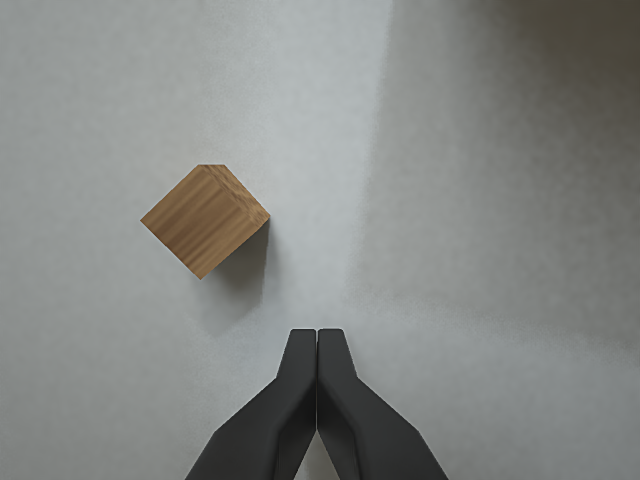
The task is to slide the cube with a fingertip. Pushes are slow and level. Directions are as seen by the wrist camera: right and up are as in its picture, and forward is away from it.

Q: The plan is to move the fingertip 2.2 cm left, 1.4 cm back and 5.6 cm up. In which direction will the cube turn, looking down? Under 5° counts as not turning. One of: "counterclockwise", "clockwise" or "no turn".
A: counterclockwise

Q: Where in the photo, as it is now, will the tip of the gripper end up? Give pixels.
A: [244, 188]

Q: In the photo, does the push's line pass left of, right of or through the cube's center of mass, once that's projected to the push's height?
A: Right of it
